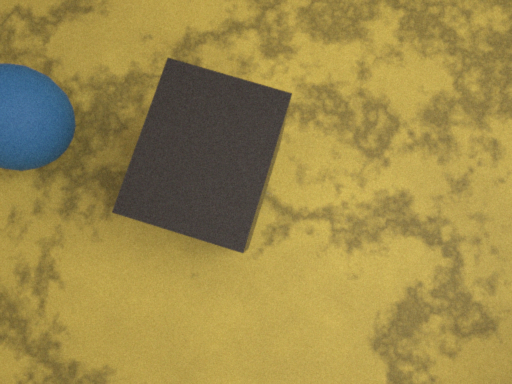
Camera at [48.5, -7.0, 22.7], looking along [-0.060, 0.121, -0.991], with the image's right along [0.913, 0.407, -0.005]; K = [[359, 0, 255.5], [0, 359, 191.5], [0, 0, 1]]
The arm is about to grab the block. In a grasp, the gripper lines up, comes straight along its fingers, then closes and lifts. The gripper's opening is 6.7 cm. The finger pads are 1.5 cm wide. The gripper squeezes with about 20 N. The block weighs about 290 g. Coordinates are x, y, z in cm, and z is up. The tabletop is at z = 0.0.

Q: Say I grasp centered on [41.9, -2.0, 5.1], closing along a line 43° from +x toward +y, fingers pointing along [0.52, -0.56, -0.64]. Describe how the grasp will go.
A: It slips out as the fingers close.
